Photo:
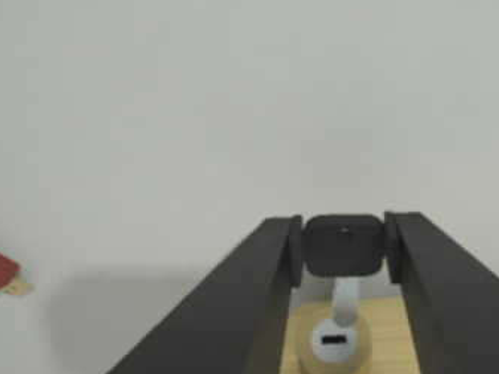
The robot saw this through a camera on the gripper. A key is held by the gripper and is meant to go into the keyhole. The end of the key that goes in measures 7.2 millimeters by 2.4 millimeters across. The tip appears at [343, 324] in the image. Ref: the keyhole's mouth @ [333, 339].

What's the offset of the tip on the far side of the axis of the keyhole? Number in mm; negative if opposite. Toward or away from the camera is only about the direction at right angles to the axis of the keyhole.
1.9
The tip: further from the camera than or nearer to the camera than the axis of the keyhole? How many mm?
Further, 1.9 mm
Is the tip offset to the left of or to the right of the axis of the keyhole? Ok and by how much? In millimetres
Right, 3.1 mm
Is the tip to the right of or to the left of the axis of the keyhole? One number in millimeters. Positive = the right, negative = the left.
3.1
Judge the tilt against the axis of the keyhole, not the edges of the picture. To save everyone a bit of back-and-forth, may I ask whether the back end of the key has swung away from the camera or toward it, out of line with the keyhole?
Away
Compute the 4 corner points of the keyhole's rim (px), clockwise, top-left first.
[320, 335], [346, 334], [347, 343], [320, 345]
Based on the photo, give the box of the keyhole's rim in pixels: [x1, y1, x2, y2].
[320, 334, 347, 345]
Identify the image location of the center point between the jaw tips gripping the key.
[343, 233]
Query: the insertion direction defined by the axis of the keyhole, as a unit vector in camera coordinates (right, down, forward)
[0.04, 0.78, 0.63]
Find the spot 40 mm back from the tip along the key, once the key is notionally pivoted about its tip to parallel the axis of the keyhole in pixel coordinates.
[340, 231]
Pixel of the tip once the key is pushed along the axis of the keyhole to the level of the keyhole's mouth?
[344, 332]
